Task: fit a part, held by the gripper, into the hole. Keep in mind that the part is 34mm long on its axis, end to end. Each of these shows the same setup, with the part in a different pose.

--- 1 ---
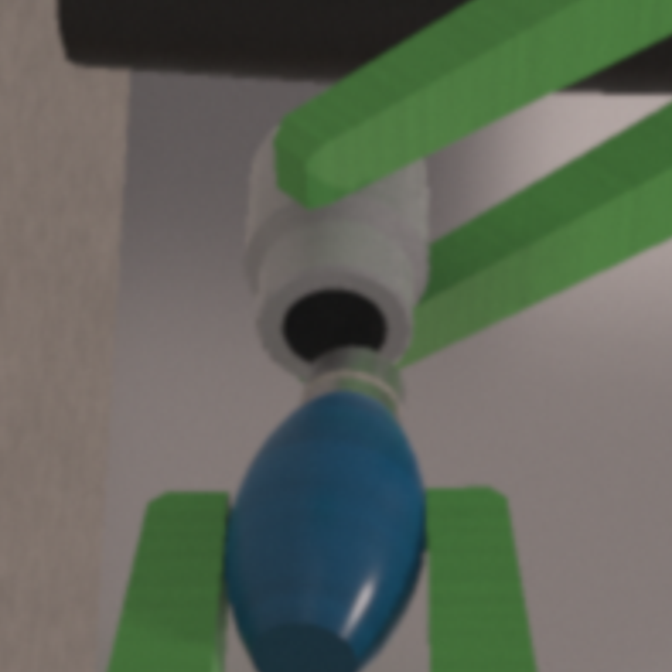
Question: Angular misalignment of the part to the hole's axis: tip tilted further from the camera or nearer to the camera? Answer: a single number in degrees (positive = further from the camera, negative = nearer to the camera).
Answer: 5

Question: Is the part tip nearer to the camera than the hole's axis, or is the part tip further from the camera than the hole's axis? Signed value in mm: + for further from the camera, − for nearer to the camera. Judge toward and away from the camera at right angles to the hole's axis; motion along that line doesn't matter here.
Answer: 1

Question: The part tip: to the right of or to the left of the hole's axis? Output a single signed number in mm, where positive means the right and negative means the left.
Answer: 2

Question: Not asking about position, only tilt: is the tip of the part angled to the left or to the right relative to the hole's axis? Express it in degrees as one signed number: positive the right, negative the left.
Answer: 6

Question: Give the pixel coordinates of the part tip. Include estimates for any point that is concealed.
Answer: (356, 386)

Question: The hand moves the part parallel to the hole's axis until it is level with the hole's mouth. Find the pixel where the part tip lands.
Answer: (356, 337)

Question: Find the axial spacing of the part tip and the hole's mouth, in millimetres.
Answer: 7 mm

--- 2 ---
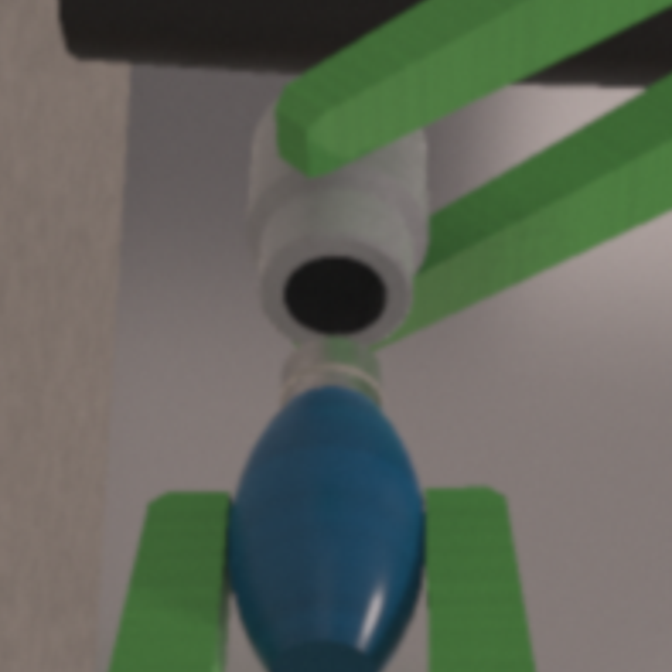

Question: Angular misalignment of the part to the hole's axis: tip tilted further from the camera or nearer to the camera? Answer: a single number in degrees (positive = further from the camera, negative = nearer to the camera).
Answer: 0

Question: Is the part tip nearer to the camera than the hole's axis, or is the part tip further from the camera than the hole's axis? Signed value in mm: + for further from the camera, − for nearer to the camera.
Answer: 0

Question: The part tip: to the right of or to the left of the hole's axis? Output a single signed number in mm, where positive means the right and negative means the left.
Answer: 0

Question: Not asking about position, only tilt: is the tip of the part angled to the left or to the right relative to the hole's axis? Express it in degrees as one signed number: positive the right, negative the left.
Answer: 0

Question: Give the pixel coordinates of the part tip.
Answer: (333, 373)

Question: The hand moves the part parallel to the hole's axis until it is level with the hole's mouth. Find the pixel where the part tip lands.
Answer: (335, 296)

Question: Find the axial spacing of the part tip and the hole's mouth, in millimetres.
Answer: 10 mm

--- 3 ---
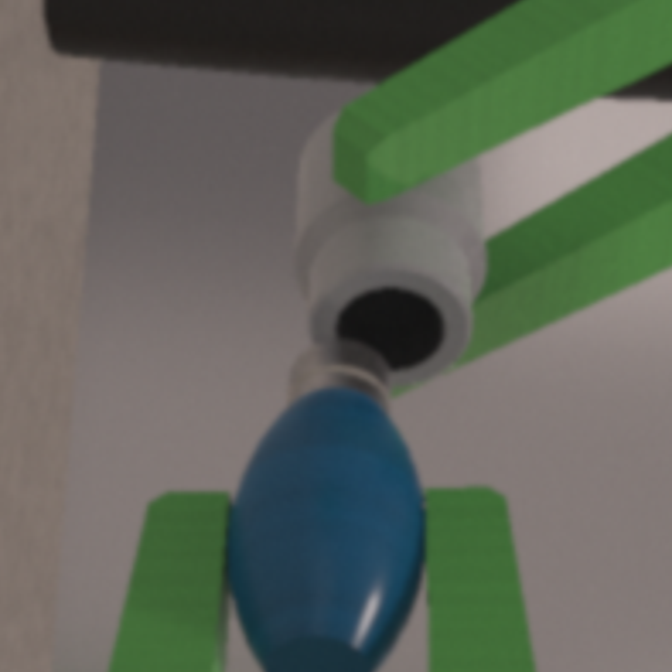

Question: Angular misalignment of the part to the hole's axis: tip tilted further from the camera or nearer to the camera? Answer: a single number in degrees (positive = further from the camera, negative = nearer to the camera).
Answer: 1

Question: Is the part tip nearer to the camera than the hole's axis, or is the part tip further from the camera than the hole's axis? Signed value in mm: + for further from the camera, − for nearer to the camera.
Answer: 4

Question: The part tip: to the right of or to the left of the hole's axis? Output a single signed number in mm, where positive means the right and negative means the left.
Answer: -4

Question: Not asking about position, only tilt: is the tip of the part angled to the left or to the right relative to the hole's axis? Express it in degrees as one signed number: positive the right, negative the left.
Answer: 2

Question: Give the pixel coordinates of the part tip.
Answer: (340, 377)

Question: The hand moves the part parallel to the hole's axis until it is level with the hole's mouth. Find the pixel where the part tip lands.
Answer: (341, 367)

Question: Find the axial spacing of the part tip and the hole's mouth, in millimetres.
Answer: 1 mm

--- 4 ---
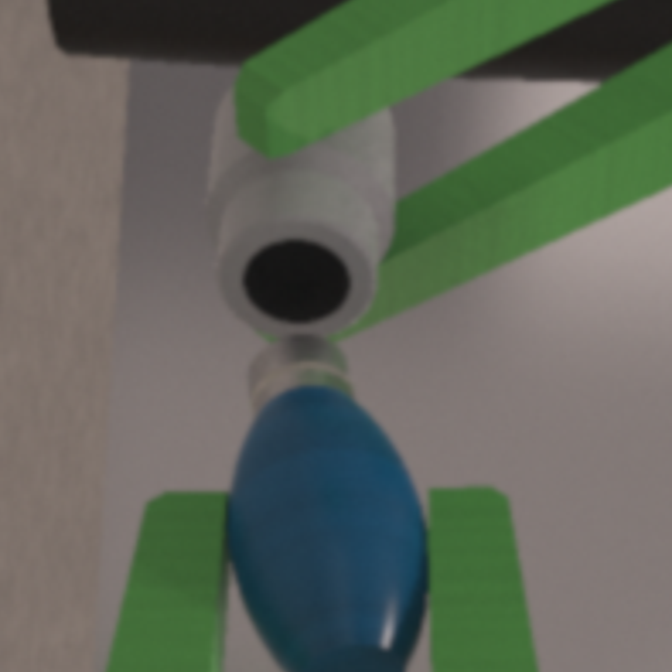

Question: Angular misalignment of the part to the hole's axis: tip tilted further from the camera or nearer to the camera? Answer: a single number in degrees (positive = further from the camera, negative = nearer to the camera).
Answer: -1

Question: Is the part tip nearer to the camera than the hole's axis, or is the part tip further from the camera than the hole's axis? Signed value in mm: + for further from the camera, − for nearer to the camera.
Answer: 4

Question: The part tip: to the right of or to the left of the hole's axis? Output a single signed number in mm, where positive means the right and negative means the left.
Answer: 0

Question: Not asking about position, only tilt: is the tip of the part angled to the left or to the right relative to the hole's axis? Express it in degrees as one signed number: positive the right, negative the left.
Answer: -9

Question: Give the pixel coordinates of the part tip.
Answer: (297, 370)

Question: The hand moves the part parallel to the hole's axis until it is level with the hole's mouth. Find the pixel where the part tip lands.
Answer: (300, 318)

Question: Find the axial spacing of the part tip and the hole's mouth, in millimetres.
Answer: 7 mm

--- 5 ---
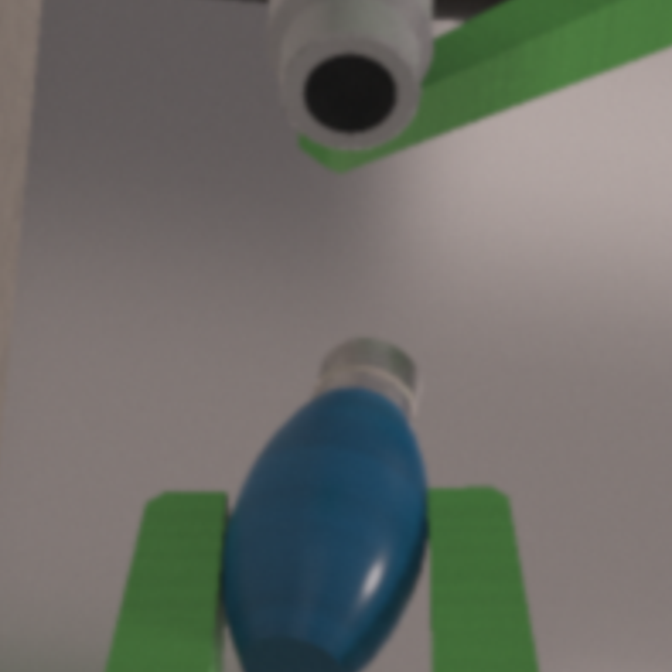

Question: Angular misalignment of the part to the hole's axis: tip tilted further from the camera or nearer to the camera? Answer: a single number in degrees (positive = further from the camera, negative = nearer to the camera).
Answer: 1

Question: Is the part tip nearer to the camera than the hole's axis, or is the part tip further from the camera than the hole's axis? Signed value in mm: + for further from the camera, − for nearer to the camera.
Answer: 2

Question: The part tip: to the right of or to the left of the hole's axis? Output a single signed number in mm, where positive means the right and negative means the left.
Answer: 2

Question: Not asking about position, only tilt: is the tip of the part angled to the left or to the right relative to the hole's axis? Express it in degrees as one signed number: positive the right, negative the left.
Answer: 11

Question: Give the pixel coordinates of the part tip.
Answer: (371, 375)

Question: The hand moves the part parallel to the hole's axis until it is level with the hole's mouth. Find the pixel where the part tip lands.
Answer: (369, 109)

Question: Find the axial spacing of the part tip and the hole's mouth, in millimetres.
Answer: 39 mm

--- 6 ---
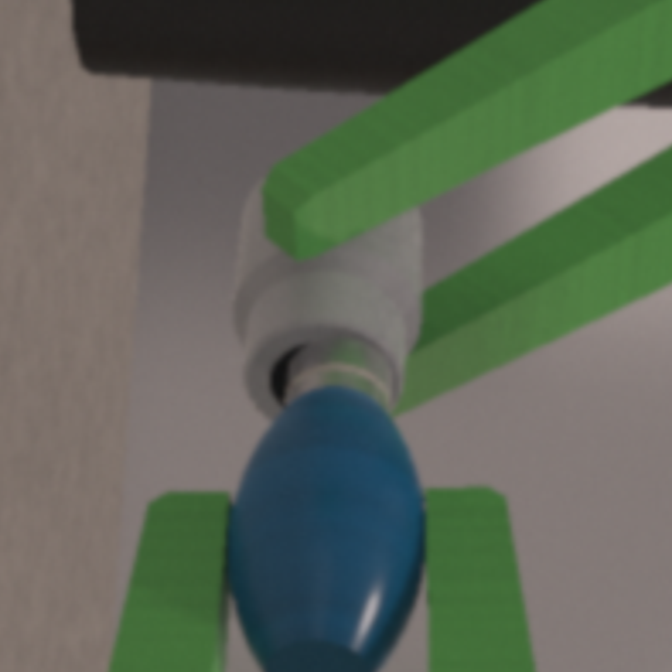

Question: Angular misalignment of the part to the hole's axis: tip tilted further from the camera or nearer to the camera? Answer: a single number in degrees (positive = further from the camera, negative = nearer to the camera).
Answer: 0

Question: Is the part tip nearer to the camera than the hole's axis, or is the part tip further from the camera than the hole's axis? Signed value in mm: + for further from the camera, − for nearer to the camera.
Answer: -1

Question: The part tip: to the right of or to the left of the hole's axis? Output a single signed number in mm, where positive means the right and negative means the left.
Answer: 1

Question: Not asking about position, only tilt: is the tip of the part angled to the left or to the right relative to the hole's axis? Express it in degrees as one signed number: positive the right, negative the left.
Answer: 1

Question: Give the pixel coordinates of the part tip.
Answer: (340, 373)

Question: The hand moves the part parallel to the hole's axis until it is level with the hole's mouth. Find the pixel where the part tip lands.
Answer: (340, 372)

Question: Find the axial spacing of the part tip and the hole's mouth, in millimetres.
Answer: 0 mm

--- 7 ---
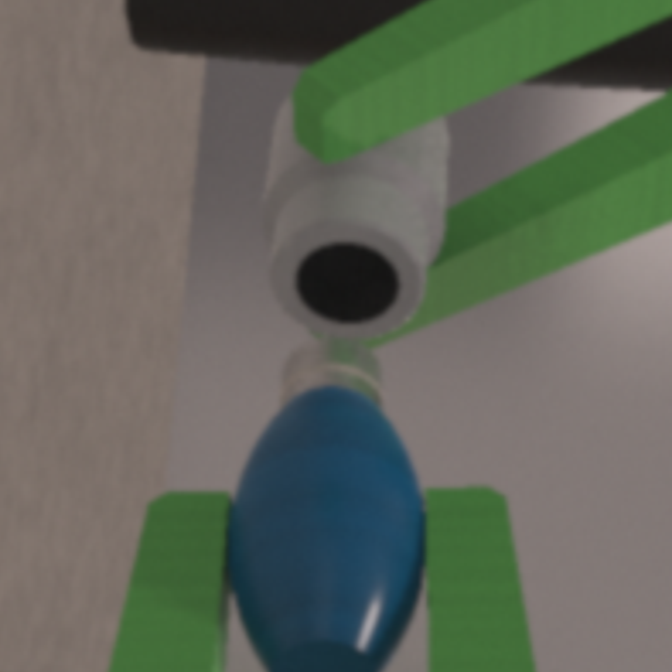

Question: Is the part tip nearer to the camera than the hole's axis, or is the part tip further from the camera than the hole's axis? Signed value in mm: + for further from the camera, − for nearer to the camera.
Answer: 1

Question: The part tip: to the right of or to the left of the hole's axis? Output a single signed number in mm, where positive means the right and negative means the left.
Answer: 0

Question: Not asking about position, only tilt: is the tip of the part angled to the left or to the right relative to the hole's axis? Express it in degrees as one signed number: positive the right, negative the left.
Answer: -3

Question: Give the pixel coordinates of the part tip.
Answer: (333, 373)

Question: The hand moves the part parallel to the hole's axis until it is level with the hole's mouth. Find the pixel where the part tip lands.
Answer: (340, 295)

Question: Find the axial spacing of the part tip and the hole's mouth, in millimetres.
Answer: 11 mm

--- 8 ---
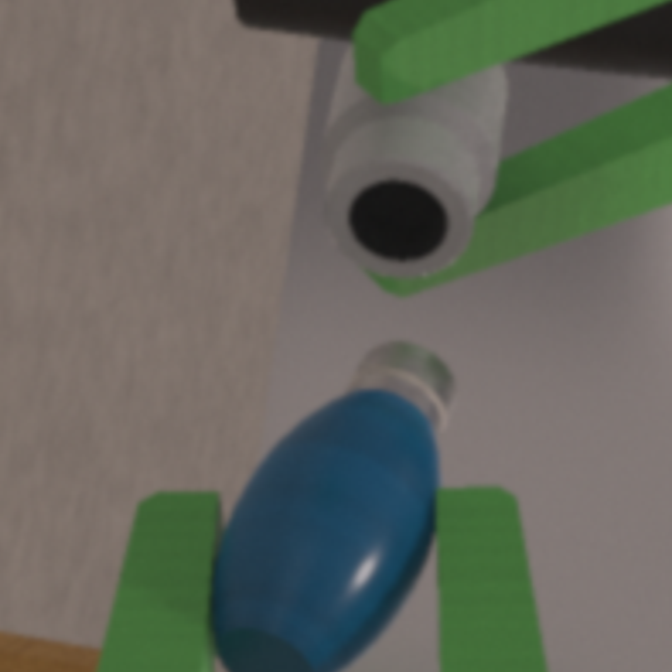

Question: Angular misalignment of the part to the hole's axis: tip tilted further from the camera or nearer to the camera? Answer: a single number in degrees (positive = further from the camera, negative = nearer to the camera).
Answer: -2

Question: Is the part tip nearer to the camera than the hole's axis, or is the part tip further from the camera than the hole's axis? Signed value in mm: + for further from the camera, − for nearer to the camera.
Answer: 1

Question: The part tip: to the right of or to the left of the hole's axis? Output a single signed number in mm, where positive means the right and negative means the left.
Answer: 3

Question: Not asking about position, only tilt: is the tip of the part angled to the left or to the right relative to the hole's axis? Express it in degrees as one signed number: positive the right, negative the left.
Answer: 13

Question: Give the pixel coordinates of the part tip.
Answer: (409, 380)

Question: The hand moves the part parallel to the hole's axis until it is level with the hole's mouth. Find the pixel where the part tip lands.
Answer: (433, 233)

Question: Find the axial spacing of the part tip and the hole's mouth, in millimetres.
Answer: 21 mm
